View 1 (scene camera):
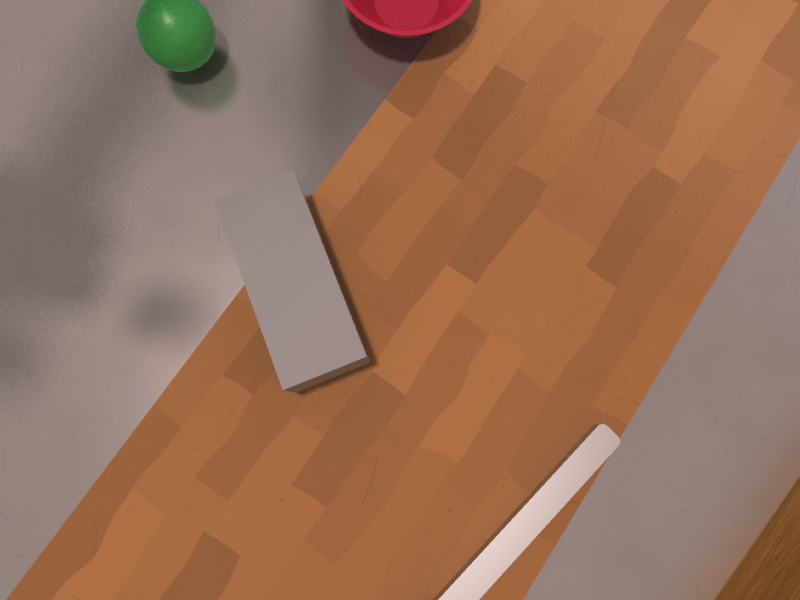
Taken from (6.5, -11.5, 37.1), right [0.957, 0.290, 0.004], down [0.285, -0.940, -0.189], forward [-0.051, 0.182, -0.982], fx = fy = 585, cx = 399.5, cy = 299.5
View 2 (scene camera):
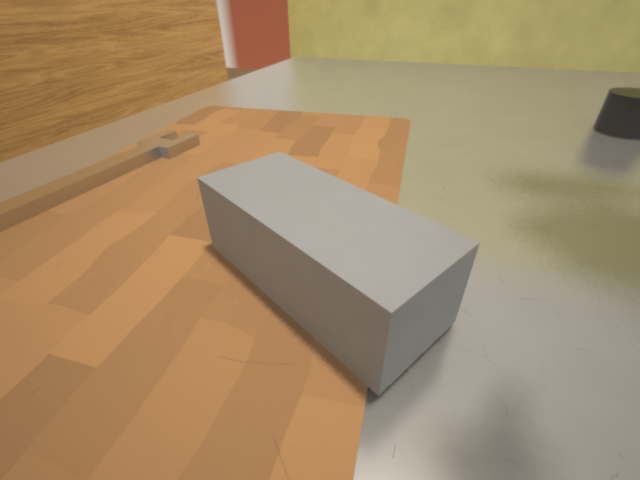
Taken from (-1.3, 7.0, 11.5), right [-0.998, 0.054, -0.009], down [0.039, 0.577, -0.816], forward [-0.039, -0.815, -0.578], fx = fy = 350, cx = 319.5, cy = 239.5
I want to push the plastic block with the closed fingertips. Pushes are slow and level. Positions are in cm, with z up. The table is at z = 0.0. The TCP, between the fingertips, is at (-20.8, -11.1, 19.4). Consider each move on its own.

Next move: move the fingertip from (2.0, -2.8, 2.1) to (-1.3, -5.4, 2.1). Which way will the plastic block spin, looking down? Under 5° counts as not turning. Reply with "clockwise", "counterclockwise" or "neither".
neither

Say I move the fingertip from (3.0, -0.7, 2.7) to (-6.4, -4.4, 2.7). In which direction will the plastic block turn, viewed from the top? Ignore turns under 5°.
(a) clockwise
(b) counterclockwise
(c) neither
b

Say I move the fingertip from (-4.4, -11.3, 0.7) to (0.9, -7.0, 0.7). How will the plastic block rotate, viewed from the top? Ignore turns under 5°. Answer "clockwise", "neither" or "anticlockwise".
anticlockwise

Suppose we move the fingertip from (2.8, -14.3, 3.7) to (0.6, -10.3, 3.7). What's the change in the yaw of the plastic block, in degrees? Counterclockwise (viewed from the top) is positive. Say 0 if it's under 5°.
0
